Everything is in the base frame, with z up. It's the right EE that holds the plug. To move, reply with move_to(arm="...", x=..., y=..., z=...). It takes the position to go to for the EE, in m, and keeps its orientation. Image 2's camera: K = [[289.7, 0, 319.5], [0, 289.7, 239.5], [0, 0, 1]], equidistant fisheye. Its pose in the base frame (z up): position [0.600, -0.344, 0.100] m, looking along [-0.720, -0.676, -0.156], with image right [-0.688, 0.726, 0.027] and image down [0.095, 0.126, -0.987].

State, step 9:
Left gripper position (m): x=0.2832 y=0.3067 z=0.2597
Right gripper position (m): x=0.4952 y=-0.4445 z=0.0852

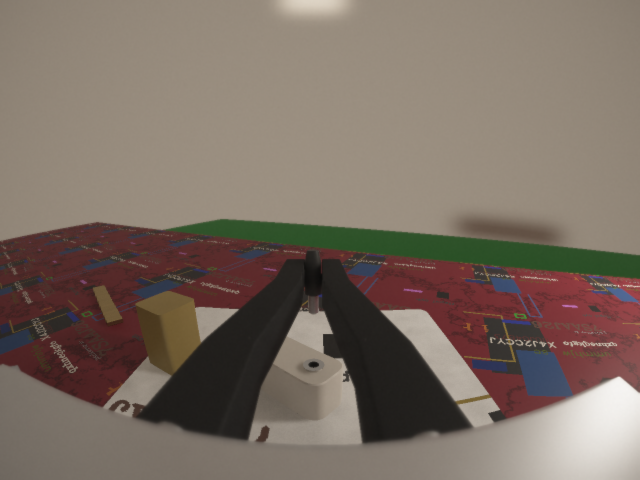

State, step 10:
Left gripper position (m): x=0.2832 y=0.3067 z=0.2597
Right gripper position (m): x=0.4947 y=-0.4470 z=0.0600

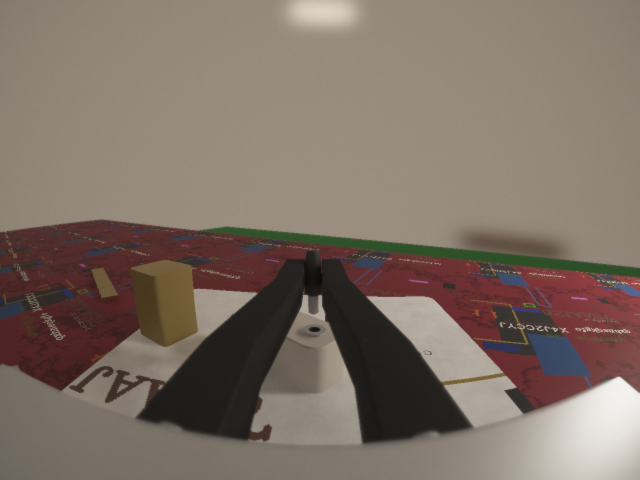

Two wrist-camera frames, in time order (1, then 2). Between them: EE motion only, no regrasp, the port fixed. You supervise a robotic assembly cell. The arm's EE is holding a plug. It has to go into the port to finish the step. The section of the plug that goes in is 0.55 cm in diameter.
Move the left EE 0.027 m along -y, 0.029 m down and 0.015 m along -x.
move_to(arm="left", x=0.2682, y=0.2797, z=0.2307)
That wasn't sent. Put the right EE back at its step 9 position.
move_to(arm="right", x=0.4952, y=-0.4445, z=0.0852)
